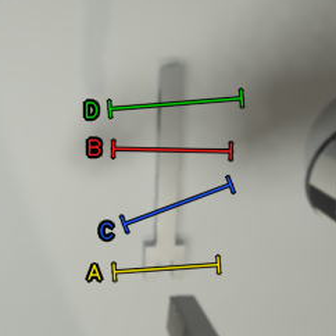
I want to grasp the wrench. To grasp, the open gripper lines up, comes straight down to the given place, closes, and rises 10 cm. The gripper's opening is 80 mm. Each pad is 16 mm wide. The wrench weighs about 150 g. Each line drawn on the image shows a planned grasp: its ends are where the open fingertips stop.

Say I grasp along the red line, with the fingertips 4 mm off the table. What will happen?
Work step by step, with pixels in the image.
Open fingertips: (113, 148) and (230, 151)
Way in: clear.
The fingers overlap it by 4 mm from their tips.
Width at the pads: 13 mm
Once gripped, the pads press on it head-on.
Weight: about 150 g
Center of mass: (166, 192), 32 mm horizontally from the middle of where it's gripped
The pads can hold that.
Answer: It's held firmly, and lifts cleanly.
